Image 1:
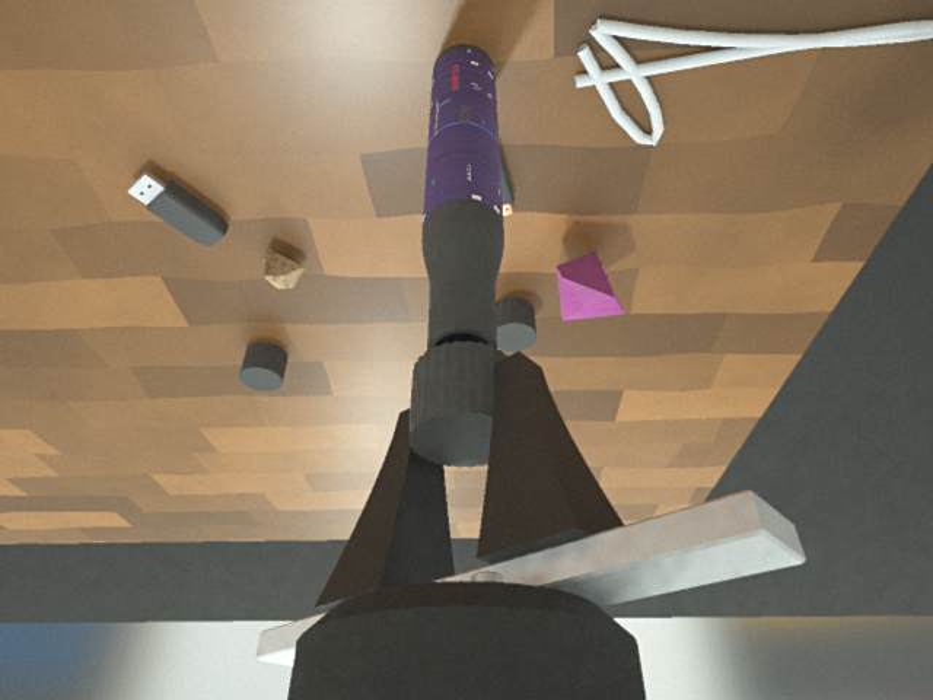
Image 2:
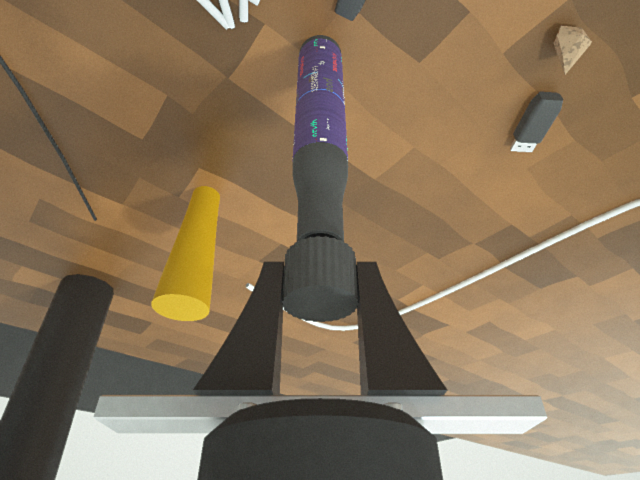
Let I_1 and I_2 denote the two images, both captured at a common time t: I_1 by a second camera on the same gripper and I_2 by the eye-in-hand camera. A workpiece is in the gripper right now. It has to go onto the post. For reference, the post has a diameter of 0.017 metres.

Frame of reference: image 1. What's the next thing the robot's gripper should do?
It's lined up and straight, so slide it straight on.
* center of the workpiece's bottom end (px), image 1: (464, 373)
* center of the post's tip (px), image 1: (462, 351)
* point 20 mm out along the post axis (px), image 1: (461, 423)
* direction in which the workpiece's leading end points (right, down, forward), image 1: [0.00, -0.79, 0.61]
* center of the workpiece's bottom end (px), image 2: (320, 258)
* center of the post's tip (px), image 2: (320, 245)
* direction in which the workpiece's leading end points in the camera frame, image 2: [0.00, -0.79, 0.61]
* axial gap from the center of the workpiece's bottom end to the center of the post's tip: 6 mm
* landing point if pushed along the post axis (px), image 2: (320, 243)
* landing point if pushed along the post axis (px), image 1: (464, 352)
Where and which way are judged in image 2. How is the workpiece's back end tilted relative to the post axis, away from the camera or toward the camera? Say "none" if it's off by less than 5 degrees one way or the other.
none
